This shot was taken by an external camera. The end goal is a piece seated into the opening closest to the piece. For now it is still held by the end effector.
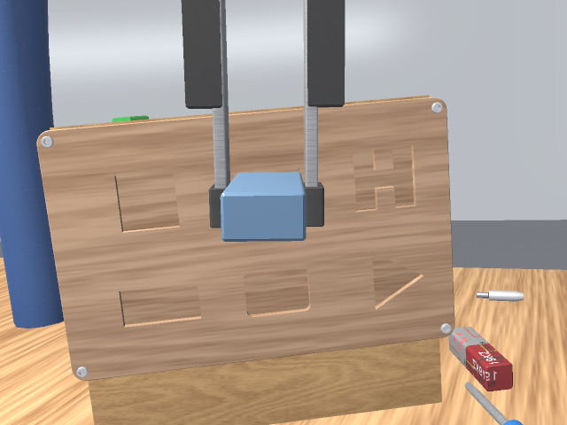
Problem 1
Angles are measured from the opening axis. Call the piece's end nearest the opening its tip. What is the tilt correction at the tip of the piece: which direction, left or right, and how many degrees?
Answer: Left, 6°
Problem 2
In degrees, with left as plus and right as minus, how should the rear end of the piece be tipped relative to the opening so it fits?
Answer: -6°
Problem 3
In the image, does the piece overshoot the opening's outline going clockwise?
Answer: Yes.
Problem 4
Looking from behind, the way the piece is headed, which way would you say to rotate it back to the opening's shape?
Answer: Counterclockwise.
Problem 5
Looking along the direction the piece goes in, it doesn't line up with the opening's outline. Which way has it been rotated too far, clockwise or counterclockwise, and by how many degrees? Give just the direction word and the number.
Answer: clockwise 4
